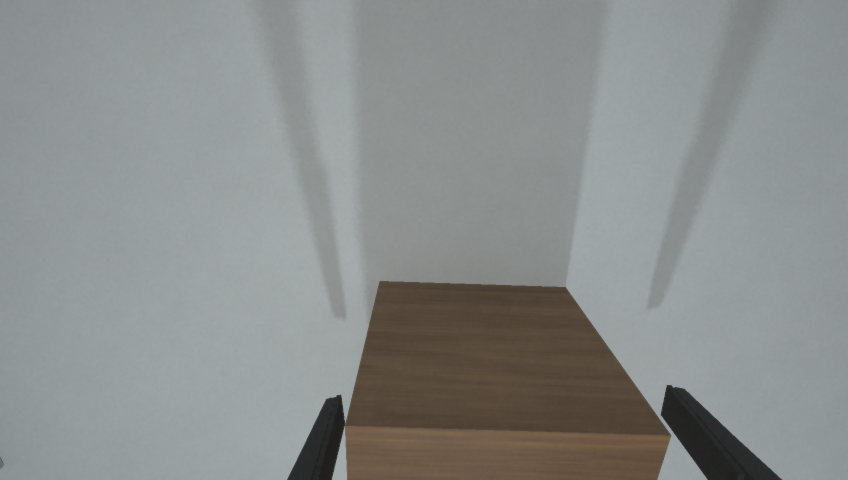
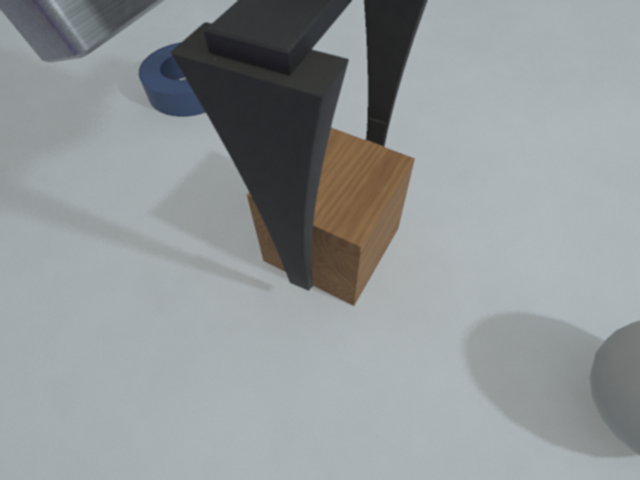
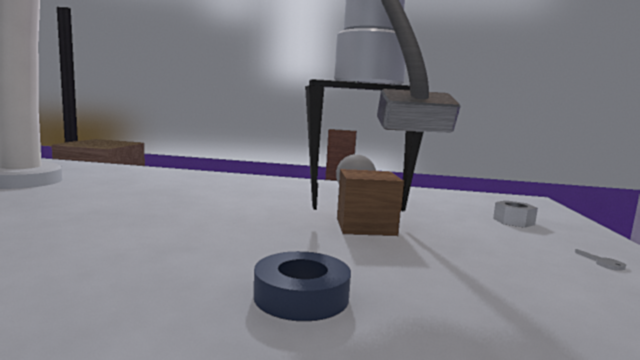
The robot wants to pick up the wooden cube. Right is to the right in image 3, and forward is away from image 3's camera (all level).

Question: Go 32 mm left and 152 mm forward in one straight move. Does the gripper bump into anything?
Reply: Yes
